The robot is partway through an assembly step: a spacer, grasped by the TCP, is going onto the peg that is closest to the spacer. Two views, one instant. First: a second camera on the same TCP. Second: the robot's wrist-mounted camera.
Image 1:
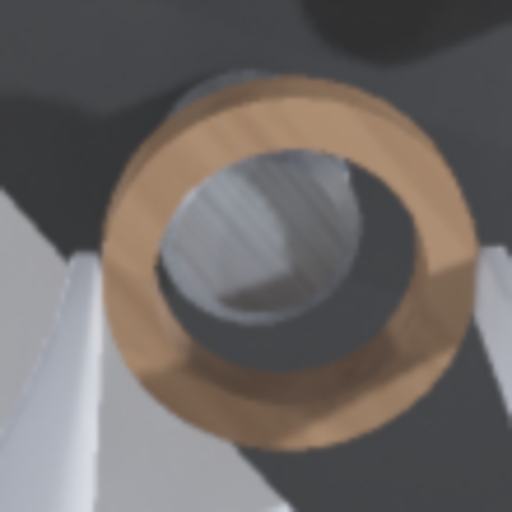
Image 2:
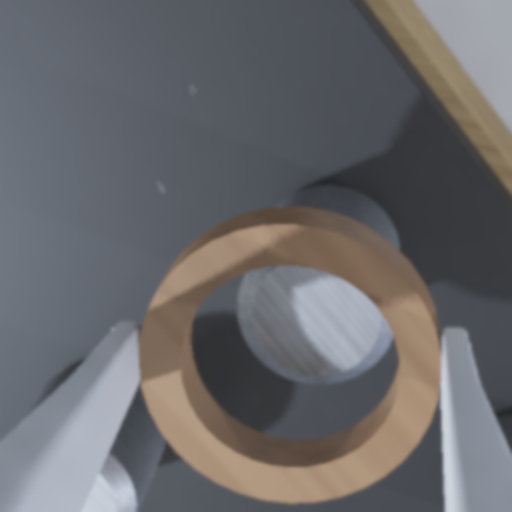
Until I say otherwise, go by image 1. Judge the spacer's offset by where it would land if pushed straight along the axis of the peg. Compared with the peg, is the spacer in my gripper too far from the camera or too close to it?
It's too close to the camera.
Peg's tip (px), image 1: [260, 237]
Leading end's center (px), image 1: [285, 251]
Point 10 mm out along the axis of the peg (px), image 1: [266, 277]
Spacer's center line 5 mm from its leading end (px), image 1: [289, 272]
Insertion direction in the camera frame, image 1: [0.01, -0.29, 0.96]
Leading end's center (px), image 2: [296, 345]
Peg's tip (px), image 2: [316, 316]
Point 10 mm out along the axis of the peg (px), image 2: [310, 348]
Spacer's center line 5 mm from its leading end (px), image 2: [291, 362]
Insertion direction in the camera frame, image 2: [0.00, -0.39, 0.92]
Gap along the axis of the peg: 6.6 mm
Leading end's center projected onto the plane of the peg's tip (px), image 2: [300, 324]
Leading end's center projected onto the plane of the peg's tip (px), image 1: [280, 226]
